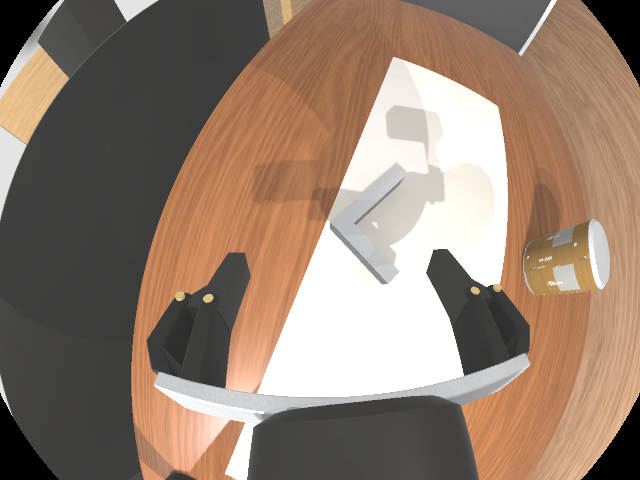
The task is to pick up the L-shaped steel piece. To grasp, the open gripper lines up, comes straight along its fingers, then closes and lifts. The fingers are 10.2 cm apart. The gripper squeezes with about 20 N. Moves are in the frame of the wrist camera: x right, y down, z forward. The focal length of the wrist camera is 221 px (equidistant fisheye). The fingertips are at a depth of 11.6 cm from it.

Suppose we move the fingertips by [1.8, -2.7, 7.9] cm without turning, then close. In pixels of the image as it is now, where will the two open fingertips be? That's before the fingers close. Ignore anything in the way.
[295, 225] and [406, 224]

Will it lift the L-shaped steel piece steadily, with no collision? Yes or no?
Yes

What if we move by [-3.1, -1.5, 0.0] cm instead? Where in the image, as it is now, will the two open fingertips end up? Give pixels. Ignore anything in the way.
[200, 238] and [379, 235]

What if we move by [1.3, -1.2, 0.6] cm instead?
[272, 243] and [442, 241]
